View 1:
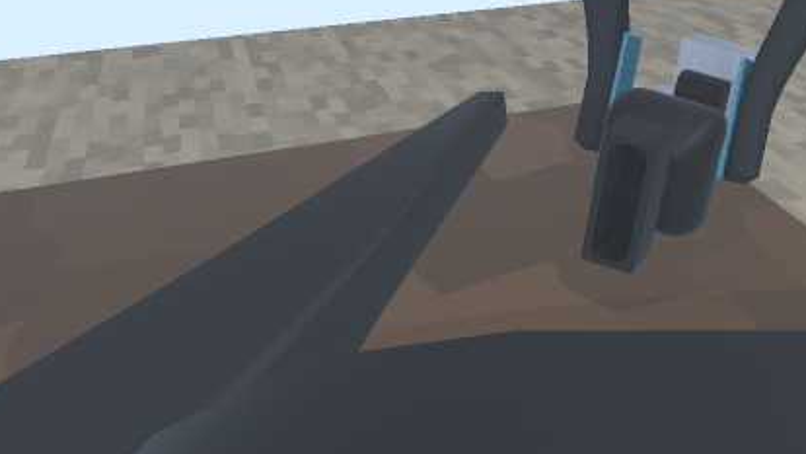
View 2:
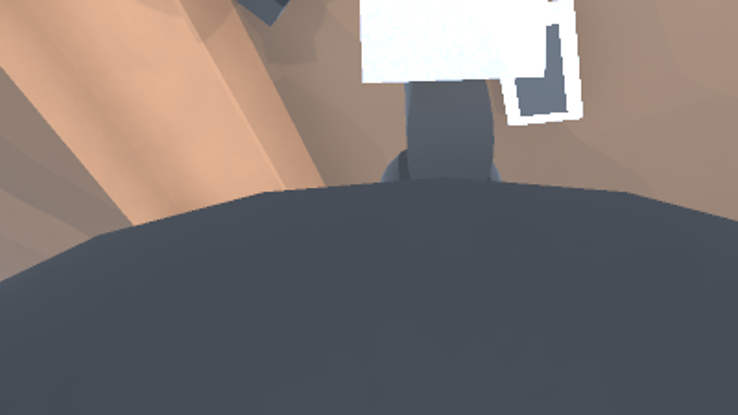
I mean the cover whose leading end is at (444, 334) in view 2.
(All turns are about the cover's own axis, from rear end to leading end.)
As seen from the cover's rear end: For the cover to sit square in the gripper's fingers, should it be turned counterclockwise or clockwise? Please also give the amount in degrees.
4° clockwise

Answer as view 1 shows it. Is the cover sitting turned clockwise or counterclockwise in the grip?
Clockwise

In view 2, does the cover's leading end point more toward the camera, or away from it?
Away
